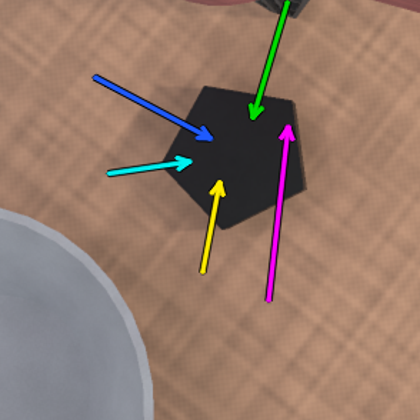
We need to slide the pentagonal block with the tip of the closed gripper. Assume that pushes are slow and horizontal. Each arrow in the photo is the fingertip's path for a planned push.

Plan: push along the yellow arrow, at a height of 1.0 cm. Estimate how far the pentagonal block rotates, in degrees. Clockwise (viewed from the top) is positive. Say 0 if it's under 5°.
0
